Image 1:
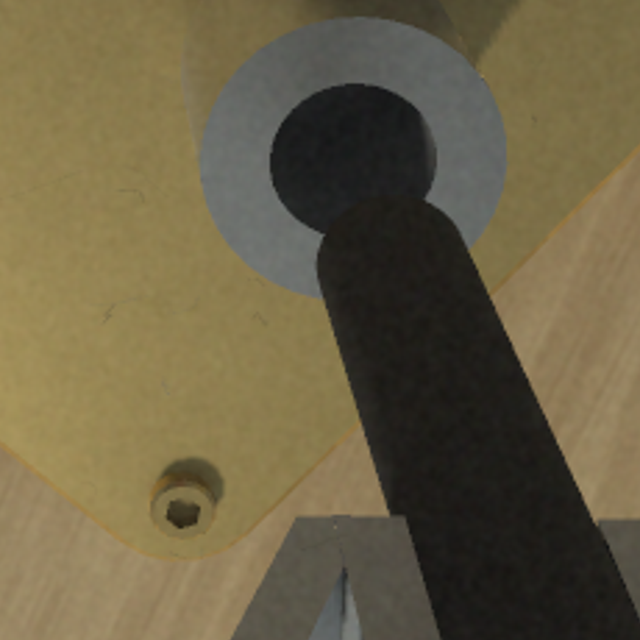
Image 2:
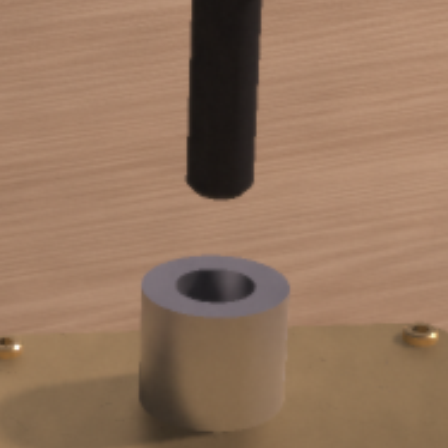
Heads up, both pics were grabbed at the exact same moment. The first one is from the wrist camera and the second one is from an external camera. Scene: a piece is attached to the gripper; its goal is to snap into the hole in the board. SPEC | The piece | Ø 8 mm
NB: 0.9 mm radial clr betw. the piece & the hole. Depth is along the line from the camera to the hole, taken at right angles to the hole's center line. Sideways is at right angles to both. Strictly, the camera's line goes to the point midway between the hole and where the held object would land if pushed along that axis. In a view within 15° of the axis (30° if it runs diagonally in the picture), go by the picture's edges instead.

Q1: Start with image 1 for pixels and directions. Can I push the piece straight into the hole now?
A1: Yes. It's lined up and straight, so guide it straight in.
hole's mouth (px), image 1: (353, 161)
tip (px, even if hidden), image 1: (388, 254)
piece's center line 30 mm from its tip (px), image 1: (512, 579)
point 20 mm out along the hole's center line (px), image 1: (412, 320)
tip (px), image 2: (219, 190)
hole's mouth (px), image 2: (215, 285)
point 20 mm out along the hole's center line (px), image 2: (221, 131)
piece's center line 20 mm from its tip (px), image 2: (225, 29)
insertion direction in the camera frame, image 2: [0.01, 0.87, 0.49]
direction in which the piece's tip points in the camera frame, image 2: [0.01, 0.87, 0.49]
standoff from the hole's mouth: 12.5 mm
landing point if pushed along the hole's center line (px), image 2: (215, 285)
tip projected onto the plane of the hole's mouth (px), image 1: (353, 161)
